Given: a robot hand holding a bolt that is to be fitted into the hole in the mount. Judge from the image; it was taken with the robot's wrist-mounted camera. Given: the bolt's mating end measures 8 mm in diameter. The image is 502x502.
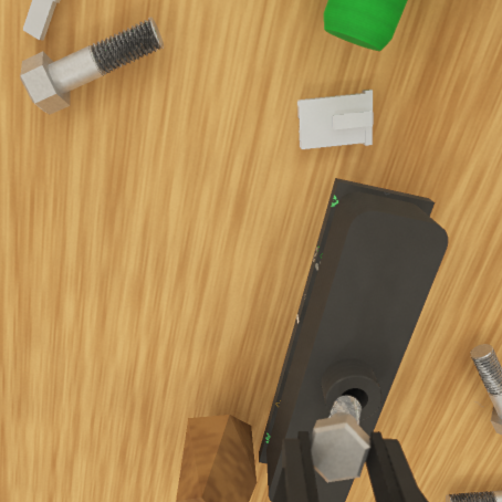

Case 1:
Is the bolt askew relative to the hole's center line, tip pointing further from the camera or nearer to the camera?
further
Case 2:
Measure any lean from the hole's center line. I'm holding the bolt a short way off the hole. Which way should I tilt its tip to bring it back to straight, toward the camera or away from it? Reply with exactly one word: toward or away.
toward
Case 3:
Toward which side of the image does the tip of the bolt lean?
Right
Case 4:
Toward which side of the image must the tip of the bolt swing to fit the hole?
Left
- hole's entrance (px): [353, 400]
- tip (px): [346, 408]
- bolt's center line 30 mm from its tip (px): [339, 441]
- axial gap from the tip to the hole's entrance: 4.2 mm
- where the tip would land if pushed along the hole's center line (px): [344, 400]
